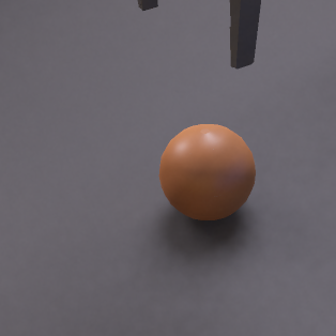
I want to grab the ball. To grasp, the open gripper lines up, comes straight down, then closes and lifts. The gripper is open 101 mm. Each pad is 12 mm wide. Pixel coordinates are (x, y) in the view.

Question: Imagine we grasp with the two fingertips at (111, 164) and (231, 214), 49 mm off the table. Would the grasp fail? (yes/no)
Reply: yes
